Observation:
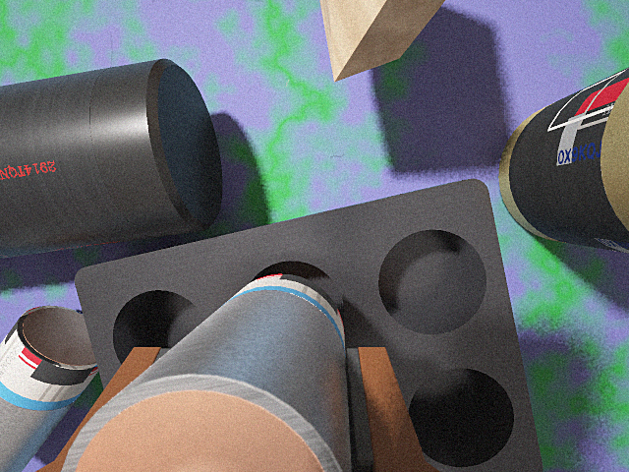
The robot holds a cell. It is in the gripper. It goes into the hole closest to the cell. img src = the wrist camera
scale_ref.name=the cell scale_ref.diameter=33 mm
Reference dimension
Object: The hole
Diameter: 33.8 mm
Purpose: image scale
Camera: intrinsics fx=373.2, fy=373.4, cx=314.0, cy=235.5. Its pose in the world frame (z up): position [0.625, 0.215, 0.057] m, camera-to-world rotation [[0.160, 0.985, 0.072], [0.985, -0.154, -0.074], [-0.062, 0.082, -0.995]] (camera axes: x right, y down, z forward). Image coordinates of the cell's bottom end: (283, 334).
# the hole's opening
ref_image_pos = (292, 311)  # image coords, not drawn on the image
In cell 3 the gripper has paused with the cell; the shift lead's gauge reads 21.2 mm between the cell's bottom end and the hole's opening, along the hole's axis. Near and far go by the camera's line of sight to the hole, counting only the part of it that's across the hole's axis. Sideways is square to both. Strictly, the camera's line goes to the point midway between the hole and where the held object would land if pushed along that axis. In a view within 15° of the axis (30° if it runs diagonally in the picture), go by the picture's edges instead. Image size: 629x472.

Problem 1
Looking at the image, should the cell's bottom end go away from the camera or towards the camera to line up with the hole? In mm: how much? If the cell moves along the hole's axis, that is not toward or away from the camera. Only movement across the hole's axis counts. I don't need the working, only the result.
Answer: 0.0 mm
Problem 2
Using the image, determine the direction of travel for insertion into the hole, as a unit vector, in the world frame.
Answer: [0.00, 0.00, -1.00]
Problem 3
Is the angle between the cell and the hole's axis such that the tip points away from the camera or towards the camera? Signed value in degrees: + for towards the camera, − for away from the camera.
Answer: -0.4
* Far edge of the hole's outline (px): (273, 357)
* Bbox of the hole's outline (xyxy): [242, 261, 343, 361]
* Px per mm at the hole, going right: 3.1
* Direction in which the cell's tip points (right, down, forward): [0.06, -0.07, 1.00]
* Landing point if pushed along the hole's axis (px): (292, 311)
